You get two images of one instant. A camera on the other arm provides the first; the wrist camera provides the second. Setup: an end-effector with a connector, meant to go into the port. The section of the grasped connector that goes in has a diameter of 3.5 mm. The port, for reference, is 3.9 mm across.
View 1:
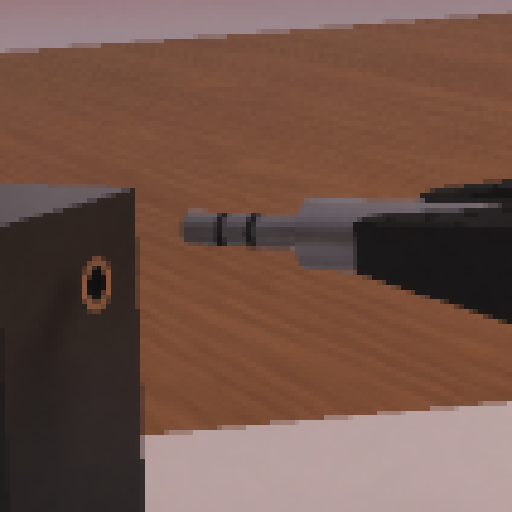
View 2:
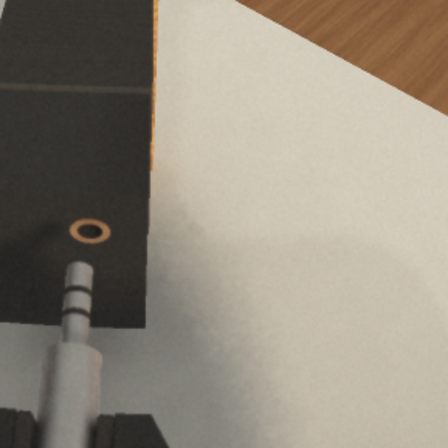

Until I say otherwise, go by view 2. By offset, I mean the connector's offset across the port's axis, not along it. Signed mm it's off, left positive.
1 mm
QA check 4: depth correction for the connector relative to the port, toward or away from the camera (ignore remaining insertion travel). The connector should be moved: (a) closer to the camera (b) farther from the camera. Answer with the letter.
b
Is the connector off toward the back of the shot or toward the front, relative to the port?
Toward the front
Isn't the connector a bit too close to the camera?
Yes
